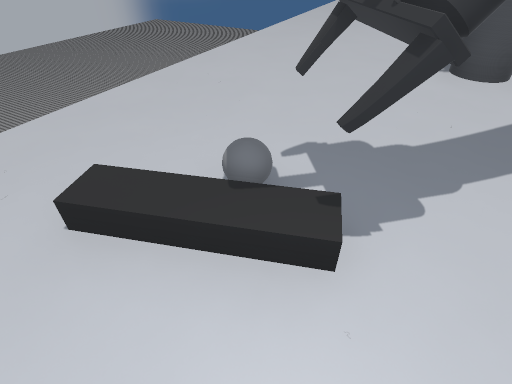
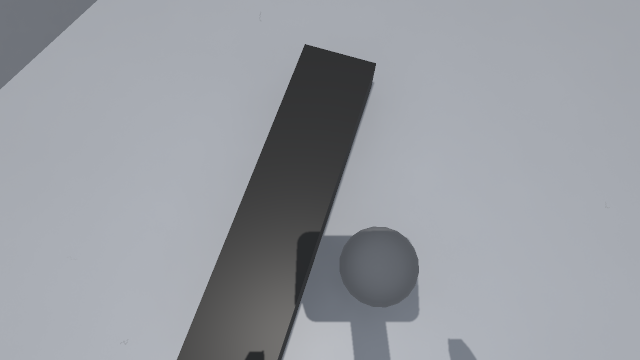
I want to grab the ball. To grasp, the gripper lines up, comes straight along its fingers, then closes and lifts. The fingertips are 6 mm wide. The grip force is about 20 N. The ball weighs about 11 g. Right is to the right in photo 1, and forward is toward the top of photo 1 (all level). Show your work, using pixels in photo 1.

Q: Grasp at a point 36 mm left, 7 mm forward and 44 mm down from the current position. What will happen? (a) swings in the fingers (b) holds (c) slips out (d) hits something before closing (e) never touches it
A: Open fingertips: (245, 131) and (259, 193)
Their height above the table: 20 mm
Way in: a finger hits the bar at (266, 191).
Answer: d
